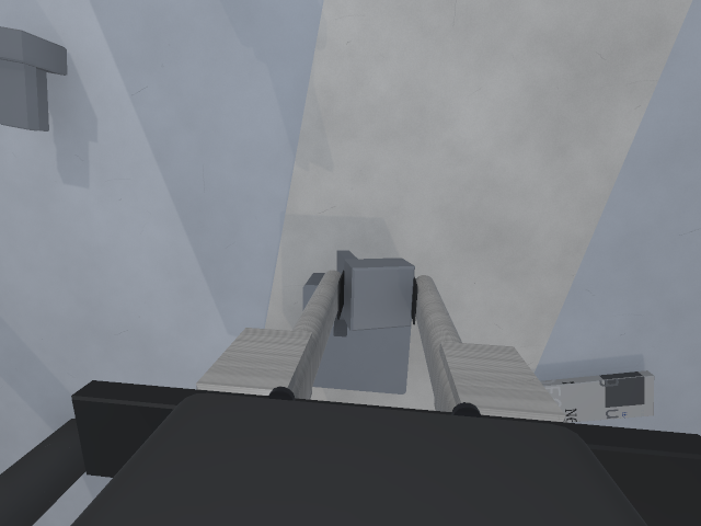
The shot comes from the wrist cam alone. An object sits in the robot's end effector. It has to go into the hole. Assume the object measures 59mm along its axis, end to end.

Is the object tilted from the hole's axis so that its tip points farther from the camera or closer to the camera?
farther

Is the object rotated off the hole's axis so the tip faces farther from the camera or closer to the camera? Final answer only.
farther

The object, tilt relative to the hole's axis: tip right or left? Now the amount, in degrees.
left, 18°

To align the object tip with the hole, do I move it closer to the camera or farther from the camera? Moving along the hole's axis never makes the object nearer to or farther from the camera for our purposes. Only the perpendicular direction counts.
farther

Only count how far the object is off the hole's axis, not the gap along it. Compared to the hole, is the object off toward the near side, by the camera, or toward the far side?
Toward the near side, 43 mm.

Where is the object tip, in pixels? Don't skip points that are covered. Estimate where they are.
(353, 266)

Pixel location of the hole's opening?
(350, 322)

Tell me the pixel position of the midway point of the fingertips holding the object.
(377, 288)

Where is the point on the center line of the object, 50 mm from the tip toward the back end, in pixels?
(377, 292)
